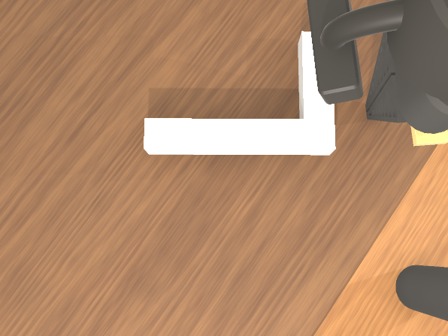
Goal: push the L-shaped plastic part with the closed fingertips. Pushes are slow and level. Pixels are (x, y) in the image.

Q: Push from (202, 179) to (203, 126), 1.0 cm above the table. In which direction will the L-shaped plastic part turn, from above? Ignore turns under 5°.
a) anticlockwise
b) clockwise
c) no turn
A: b
